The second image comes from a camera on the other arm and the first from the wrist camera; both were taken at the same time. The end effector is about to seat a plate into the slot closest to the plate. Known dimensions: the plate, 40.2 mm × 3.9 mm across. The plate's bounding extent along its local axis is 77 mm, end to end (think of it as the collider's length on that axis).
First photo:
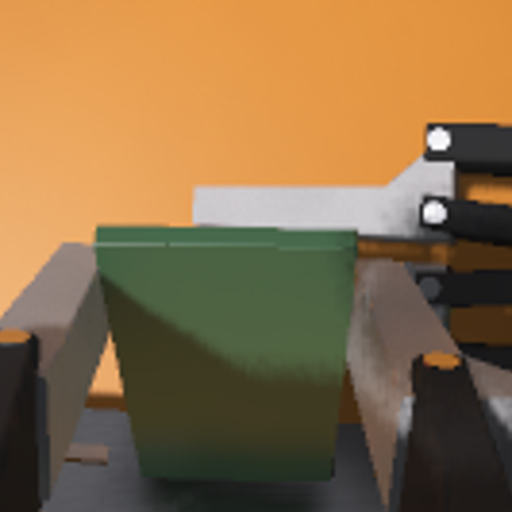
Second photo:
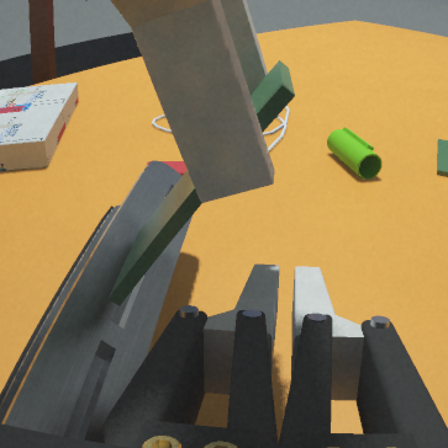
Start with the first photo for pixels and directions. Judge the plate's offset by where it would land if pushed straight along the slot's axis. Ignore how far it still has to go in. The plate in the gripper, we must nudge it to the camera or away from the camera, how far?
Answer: Away from the camera, 4.4 mm.
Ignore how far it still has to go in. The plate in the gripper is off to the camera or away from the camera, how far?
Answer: To the camera, 4.4 mm.
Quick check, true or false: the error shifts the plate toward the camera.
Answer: True
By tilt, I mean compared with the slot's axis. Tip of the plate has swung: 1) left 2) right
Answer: 2
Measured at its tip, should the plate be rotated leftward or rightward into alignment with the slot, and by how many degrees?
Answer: Leftward, 3°
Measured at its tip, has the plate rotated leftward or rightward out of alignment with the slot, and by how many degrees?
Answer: Rightward, 3°
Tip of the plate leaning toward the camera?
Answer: No
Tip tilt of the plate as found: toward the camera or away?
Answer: As found, the tip is tilted 2° away from the camera.
